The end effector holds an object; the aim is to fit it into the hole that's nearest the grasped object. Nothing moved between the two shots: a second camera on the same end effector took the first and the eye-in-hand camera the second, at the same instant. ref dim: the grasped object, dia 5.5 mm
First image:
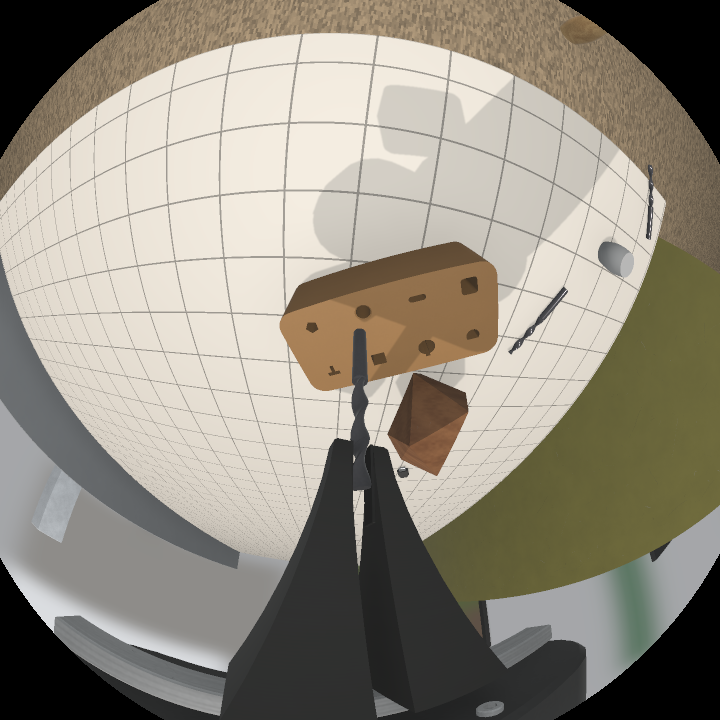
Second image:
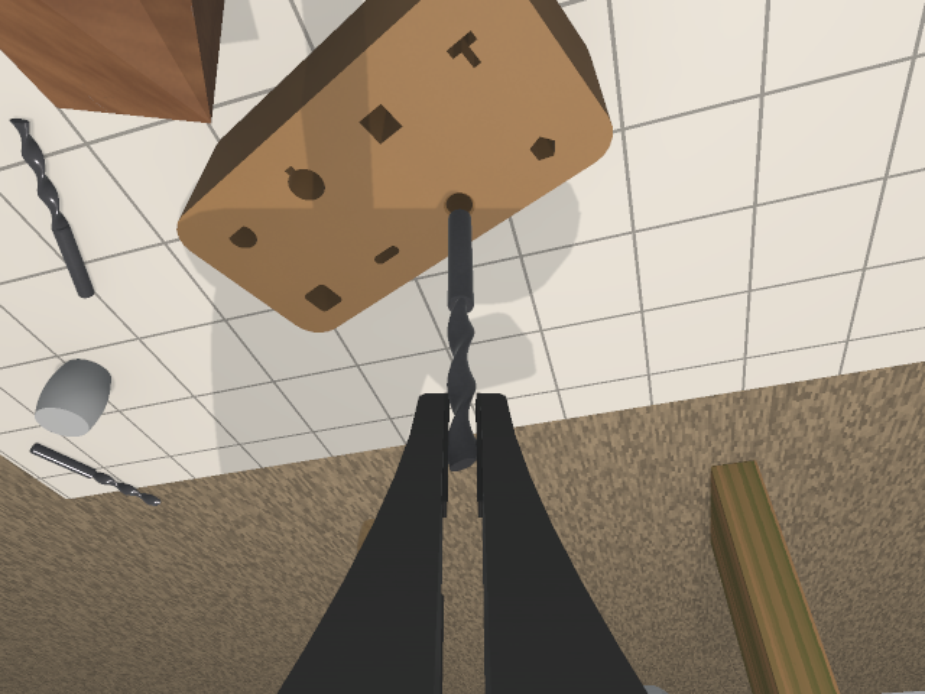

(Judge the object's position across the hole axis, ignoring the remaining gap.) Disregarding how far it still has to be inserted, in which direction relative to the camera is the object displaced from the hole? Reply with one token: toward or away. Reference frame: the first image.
away

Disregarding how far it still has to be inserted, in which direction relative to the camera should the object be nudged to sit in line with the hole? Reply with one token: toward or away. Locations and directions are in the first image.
toward

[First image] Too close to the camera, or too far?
Too far.

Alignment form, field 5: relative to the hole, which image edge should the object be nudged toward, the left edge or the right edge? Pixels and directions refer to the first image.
Right edge
